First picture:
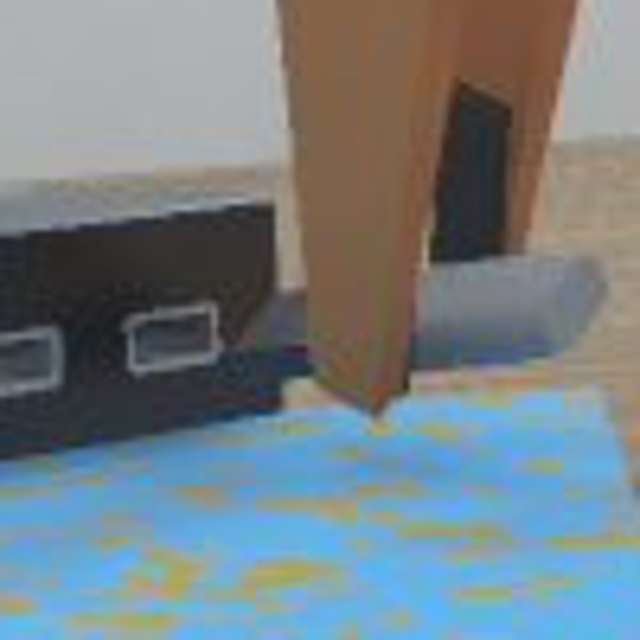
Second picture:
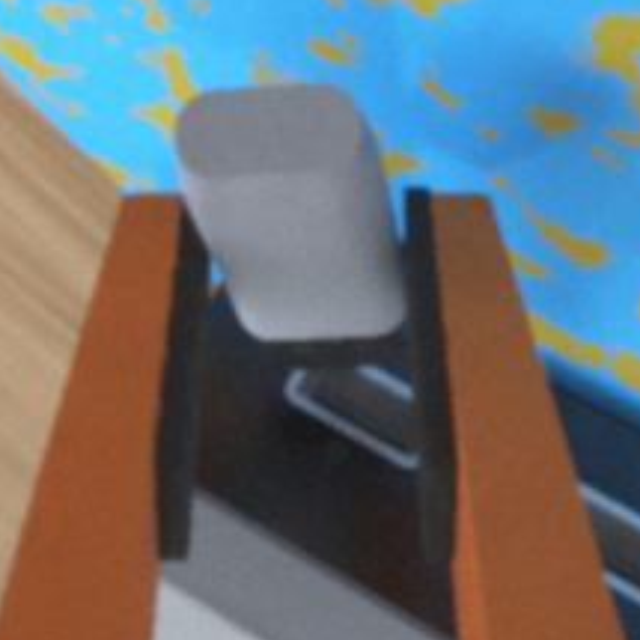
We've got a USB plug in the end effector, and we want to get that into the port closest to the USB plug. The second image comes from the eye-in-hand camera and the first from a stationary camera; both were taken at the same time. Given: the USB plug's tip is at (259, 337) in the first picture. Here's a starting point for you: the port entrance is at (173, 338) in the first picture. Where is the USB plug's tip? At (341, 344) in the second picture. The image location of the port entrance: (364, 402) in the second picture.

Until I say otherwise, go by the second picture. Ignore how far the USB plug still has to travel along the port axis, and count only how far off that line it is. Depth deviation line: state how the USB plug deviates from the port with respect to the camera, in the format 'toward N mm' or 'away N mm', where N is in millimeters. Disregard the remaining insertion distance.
away 1.1 mm

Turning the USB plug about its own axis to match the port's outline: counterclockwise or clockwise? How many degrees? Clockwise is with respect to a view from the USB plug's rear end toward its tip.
Clockwise, 29°

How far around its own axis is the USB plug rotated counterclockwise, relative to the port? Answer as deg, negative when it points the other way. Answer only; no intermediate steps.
29

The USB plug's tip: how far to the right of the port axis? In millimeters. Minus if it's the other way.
-2.8

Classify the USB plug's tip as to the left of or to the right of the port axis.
Left

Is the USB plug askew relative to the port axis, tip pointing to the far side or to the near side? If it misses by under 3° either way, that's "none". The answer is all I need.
none

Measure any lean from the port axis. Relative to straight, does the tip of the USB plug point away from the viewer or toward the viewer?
away
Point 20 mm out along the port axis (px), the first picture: (296, 342)
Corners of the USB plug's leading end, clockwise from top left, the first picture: (277, 290), (294, 322), (241, 385), (224, 352)
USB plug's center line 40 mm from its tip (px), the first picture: (544, 306)
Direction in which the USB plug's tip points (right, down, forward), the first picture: [-0.83, 0.17, 0.53]
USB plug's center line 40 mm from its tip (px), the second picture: (276, 155)
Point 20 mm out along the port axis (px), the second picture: (376, 325)
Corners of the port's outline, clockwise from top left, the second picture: (319, 347), (436, 413), (412, 460), (293, 392)
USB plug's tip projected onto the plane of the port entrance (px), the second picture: (336, 385)
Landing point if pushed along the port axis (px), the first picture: (192, 335)
